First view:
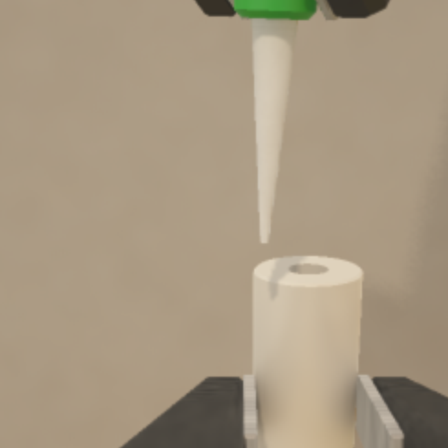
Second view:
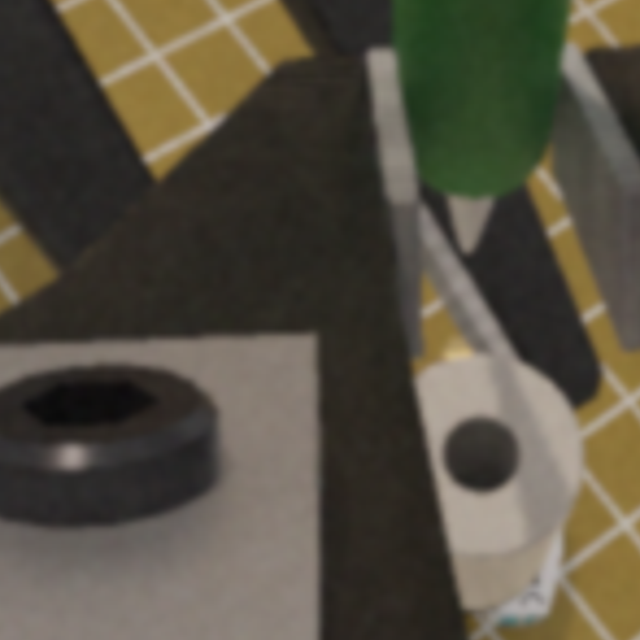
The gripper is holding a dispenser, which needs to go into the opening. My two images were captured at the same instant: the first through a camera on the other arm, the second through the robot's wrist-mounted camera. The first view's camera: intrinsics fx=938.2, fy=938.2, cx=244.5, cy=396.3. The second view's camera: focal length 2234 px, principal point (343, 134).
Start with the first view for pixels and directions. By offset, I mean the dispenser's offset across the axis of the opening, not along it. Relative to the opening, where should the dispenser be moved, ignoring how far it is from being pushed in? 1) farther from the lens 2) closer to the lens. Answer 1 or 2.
1
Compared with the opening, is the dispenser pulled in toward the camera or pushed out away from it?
Pulled in
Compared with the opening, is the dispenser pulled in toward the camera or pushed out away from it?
Pulled in
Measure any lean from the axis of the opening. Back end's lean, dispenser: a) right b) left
a
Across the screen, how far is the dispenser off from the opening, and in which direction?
6.8 mm to the left
